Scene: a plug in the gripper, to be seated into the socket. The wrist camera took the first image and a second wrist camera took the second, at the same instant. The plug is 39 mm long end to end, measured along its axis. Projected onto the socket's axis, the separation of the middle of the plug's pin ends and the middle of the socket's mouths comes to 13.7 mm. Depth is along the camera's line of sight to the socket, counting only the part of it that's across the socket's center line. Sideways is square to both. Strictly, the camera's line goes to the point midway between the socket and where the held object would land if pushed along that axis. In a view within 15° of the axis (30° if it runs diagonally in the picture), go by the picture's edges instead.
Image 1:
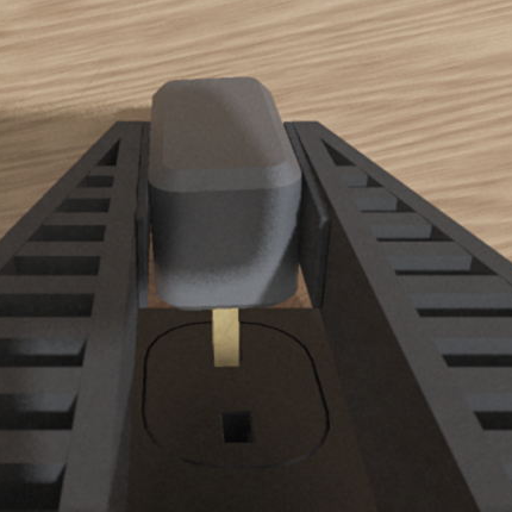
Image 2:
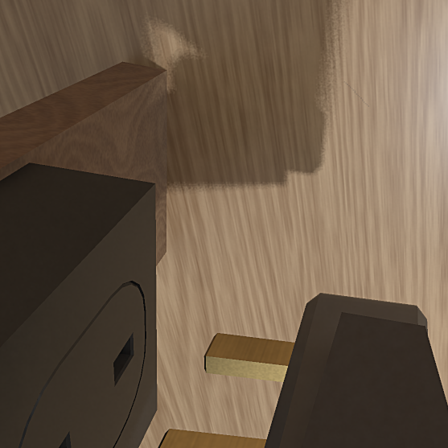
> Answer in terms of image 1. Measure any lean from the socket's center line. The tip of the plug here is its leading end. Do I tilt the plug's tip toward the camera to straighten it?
Yes.
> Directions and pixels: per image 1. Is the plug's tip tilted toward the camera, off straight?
No.
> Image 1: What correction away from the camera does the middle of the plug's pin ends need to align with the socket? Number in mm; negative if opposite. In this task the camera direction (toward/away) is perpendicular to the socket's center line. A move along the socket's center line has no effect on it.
-1.7
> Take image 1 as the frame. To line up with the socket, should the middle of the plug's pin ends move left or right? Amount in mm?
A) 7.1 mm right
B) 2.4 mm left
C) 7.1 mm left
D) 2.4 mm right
D
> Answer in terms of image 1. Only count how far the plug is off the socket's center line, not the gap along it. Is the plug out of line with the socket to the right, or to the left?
left
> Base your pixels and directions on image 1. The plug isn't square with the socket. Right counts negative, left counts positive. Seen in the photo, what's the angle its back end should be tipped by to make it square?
-2°
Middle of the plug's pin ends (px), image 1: [221, 317]
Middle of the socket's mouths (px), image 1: [231, 384]
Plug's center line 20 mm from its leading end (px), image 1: [219, 221]
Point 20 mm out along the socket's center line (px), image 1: [235, 292]
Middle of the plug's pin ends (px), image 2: [186, 397]
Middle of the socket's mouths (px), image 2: [94, 407]
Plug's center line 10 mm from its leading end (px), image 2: [247, 404]
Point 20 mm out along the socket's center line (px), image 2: [222, 420]
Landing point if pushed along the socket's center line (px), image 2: [98, 388]
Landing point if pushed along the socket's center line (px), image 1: [219, 378]
